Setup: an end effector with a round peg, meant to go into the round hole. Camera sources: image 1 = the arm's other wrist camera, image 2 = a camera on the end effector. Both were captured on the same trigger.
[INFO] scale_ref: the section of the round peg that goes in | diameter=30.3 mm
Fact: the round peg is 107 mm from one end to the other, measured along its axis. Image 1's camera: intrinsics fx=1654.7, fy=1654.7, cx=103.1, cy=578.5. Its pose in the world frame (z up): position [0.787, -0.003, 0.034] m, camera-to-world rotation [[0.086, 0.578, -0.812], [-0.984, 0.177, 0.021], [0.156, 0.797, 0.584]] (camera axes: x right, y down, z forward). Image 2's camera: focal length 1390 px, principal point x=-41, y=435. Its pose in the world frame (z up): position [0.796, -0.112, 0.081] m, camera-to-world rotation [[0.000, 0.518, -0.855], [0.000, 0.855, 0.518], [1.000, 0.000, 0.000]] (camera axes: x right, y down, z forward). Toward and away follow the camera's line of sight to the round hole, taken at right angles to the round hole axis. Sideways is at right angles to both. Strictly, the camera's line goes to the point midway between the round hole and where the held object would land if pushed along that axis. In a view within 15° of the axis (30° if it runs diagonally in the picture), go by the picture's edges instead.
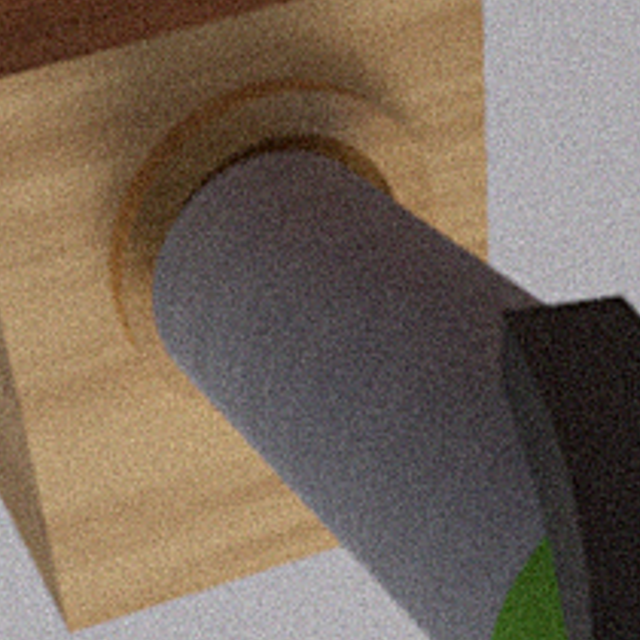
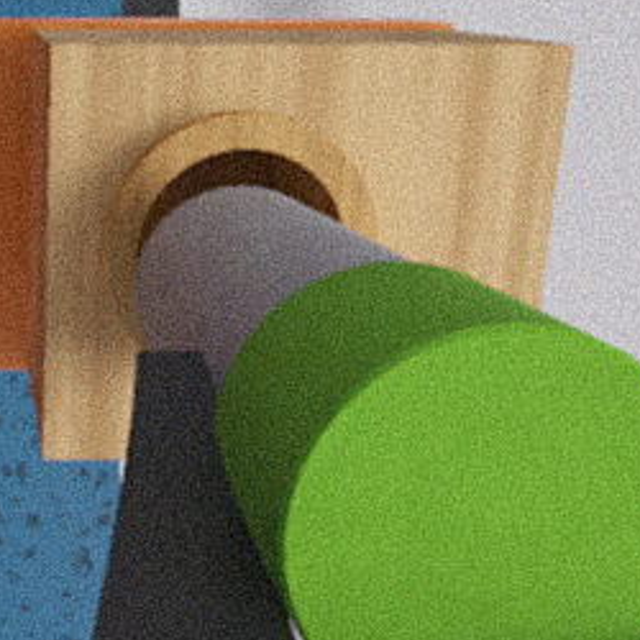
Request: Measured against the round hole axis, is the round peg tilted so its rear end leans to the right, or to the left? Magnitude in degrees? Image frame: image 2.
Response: 0°

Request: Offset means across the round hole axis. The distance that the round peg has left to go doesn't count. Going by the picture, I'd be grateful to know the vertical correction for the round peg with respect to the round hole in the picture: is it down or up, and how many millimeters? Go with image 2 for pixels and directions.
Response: Up, 4.2 mm

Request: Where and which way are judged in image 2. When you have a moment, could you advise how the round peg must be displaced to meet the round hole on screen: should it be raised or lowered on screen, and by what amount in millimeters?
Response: Raised, 4.2 mm

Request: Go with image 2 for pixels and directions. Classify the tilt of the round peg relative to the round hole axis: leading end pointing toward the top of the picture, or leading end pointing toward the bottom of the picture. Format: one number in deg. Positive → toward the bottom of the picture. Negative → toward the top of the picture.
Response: +2

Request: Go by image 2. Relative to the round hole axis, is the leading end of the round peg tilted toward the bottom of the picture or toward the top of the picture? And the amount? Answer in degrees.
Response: 2° down

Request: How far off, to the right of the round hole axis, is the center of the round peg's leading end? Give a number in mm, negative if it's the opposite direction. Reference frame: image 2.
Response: -1.7

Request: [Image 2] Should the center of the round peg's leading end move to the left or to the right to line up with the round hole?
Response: Right
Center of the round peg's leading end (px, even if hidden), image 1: x=265, y=272
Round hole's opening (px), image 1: x=283, y=260
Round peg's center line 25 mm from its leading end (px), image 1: x=362, y=356
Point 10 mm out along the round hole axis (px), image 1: x=316, y=292
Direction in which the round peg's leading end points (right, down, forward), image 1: [-0.34, -0.51, 0.79]
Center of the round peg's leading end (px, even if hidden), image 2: x=233, y=287
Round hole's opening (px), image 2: x=240, y=253
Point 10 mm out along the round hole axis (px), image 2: x=254, y=266
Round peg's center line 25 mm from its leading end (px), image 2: x=268, y=320
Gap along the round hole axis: 4.9 mm
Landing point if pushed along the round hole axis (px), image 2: x=227, y=280
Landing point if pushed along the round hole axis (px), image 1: x=250, y=257
